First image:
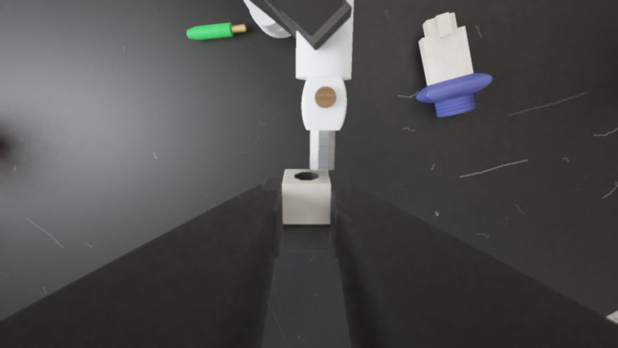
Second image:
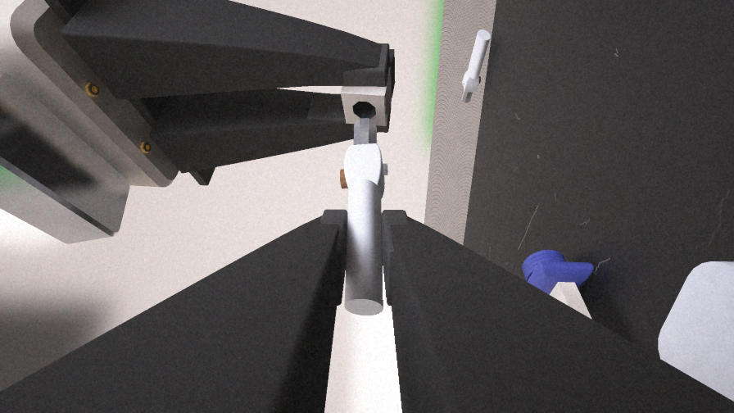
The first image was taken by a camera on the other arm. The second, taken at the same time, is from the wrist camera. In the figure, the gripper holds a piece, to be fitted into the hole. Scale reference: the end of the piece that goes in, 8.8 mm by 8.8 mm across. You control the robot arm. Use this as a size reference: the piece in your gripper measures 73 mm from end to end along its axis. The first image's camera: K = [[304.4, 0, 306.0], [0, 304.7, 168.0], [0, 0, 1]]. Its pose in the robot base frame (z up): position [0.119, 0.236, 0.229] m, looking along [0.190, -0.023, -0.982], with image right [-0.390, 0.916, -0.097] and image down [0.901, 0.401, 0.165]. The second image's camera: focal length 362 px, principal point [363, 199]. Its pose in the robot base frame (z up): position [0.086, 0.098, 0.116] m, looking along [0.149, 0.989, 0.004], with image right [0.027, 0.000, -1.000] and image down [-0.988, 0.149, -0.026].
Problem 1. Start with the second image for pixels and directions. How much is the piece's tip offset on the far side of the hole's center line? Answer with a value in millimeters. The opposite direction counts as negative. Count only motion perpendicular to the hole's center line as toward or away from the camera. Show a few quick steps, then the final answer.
The second image: leading end at [365, 125], hole at [364, 110]
The first image: leading end at [321, 168], hole at [306, 176]
Let g be the gap along the axis, d the offset away from the second image's camera, and s the offset to the right in the second image
s ≈ 1.9 mm
In the second image it looks 5.7 mm out along the axis: 0.72 g + 0.69 d - 0.01 s = 5.7
In the first image it looks 2.7 mm out along the axis: 0.94 g - 0.08 d + 0.33 s = 2.7
Solving: g = 2.7 mm, d = 5.5 mm
Final answer: 5.5
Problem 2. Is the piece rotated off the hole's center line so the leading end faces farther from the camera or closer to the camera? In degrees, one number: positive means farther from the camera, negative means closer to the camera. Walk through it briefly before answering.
If it were straight, the piece would be seen about 48° from end-on
It's seen about 47° from end-on
Its rear end leans 48 - 47 = 1° closer to the camera, so its leading end points farther from the camera
Final answer: 1
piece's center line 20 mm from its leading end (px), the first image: [322, 114]
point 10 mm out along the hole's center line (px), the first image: [306, 150]
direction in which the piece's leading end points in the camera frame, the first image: [-0.01, 0.99, 0.15]
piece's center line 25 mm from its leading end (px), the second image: [365, 176]
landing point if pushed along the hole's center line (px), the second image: [366, 120]
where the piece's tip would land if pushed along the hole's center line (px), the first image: [321, 175]
